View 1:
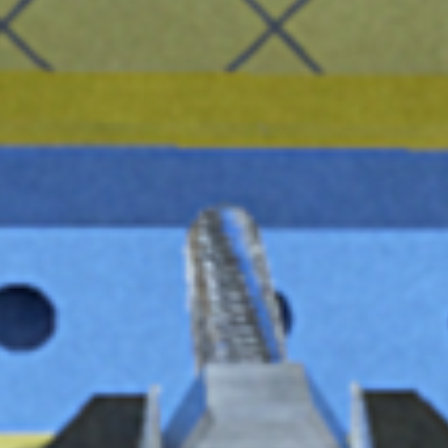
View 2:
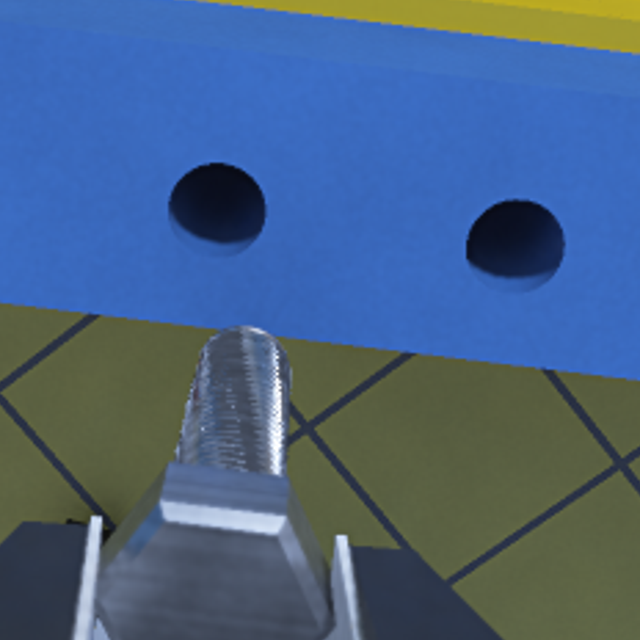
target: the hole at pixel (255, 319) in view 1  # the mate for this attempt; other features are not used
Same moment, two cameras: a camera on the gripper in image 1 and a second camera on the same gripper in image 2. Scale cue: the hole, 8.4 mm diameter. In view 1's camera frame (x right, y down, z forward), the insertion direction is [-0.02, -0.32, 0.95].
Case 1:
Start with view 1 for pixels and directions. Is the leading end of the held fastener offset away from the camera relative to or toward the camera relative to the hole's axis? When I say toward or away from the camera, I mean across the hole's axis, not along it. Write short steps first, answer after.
View 1: tip at [222, 240], hole at [255, 319]
View 2: tip at [243, 369], hole at [216, 211]
Let g be the gap along the axis, d the offset away from view 1's camera, and s the offset to the right in view 1
s ≈ -2.8 mm
In view 1 it looks -8.3 mm out along the axis: 0.41 g + 0.91 d + 0.02 s = -8.3
In view 2 it looks 13.0 mm out along the axis: 0.24 g - 0.97 d + 0.04 s = 13.0
Solving: g = 6.4 mm, d = -11.9 mm
Final answer: toward
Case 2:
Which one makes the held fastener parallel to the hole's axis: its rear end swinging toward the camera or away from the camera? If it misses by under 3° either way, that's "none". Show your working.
If it were straight, the held fastener would be seen about 21° from end-on
It's seen about 22° from end-on
Its rear end leans 22 - 21 = 1° away from the camera, so its tip points toward the camera
Final answer: none
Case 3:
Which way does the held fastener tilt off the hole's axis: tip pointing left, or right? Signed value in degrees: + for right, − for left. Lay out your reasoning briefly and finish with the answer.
Tip at [222, 240]
30 mm back along its center line: [243, 377]
If it were straight, that would be at [228, 370]
The difference has a component of 13.9 px right
At about 12.32 px/mm, that's 13.9 / 12.32 = 1.1 mm
Its rear end leans asin(1.1 / 30) = 2° that way, so its tip points left
Final answer: -2
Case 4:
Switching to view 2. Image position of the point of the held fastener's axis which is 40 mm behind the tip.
[217, 566]
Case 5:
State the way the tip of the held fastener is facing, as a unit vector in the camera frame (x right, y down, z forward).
[0.08, -0.25, 0.96]
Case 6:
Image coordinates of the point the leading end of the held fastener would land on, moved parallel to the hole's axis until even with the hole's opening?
[244, 345]
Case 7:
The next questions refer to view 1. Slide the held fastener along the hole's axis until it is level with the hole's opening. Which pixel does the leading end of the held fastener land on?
[221, 218]
